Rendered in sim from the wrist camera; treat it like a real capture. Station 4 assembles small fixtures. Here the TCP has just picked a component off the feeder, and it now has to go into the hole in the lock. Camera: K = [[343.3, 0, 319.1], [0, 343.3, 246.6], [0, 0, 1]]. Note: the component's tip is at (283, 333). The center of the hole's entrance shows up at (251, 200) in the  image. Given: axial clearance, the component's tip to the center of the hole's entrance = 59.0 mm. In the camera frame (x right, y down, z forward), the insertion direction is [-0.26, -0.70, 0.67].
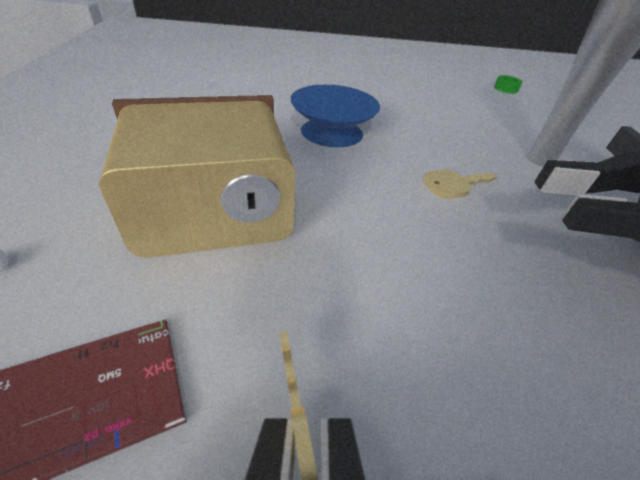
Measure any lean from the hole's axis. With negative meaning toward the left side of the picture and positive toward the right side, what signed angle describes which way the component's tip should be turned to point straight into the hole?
-2°
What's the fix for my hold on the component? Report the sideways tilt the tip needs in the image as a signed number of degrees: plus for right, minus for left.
-2°
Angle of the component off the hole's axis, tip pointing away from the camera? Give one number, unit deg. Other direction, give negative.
-3
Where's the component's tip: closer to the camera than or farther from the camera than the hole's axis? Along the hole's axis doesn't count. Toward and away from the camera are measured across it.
farther
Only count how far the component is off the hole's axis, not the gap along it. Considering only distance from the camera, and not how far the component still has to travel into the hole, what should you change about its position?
Move it closer to the camera
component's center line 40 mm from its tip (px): (307, 471)
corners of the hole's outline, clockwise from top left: (246, 192), (254, 192), (255, 208), (248, 209)
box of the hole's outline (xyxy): [246, 192, 255, 209]
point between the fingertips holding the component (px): (307, 436)
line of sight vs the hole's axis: 38°
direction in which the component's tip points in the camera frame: [-0.22, -0.73, 0.64]
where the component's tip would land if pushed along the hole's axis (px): (258, 219)
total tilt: 4°
